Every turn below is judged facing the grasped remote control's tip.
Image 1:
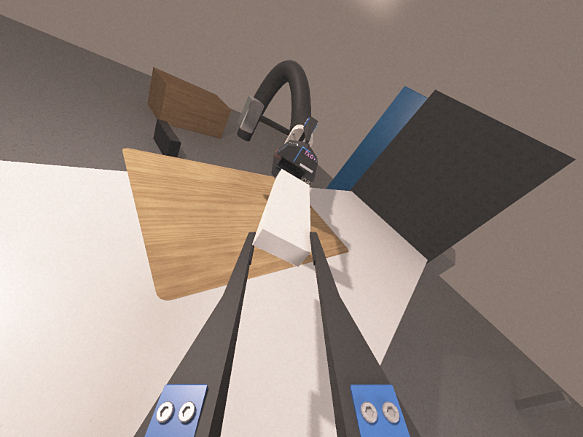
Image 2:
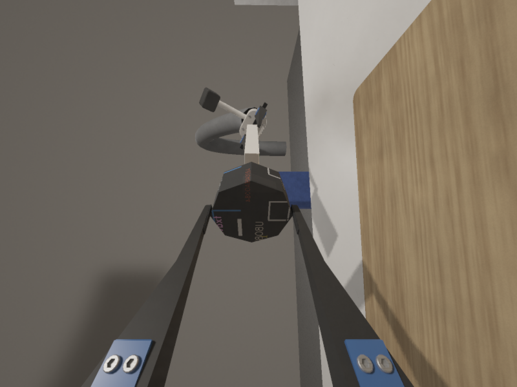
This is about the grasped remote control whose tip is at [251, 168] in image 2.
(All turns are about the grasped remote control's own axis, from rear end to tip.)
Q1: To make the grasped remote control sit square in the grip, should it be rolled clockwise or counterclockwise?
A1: Clockwise
